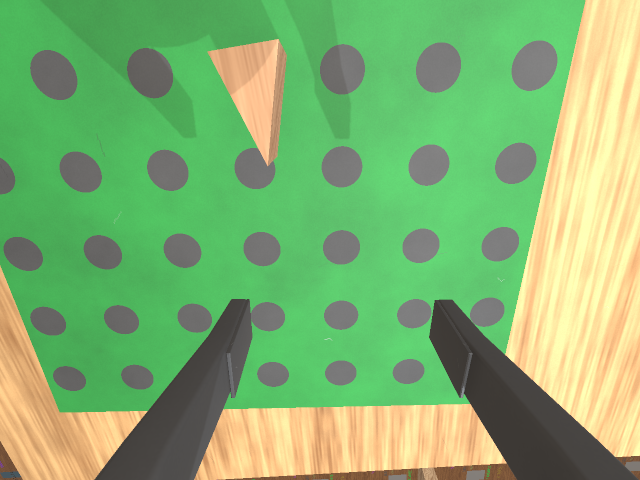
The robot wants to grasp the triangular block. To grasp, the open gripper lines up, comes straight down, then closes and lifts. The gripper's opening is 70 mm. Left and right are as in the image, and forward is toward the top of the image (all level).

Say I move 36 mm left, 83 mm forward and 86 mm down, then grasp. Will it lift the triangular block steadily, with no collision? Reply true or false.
true

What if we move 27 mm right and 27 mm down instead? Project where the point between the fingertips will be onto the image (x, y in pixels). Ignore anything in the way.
[396, 284]

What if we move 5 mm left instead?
[328, 318]
